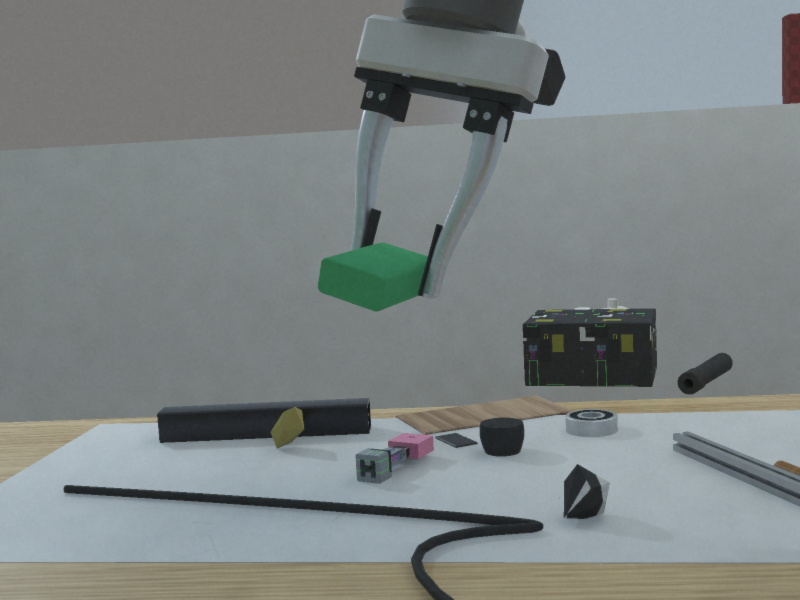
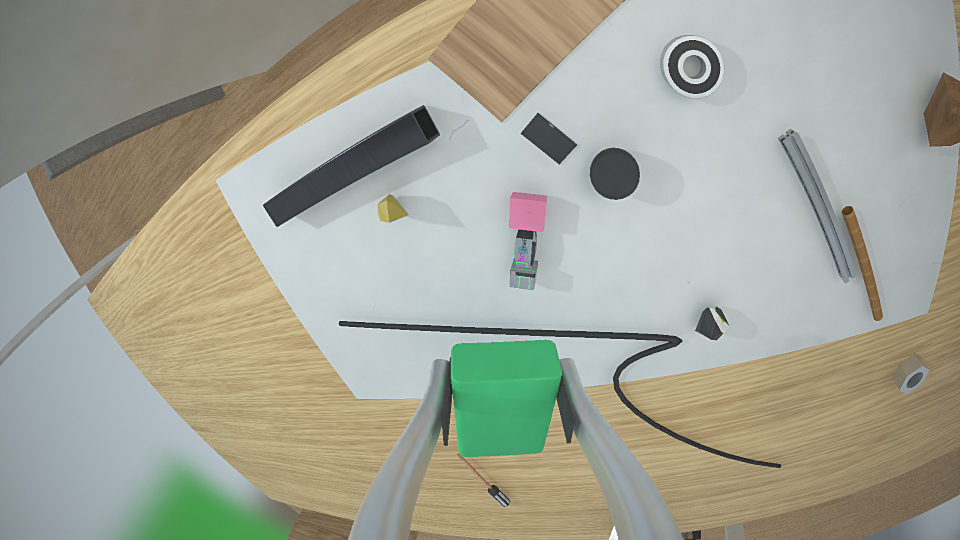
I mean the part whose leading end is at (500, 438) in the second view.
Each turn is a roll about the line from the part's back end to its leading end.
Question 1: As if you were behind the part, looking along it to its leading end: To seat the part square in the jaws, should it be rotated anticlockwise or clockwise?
Clockwise

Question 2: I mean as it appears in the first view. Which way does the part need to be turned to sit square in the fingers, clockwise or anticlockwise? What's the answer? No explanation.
Anticlockwise

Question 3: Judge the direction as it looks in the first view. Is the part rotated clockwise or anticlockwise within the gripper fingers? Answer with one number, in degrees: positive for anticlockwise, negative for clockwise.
-2.7

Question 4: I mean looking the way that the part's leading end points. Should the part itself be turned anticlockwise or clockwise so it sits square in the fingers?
Clockwise

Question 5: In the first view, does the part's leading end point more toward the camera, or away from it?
Toward

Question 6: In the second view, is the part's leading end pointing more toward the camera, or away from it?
Away
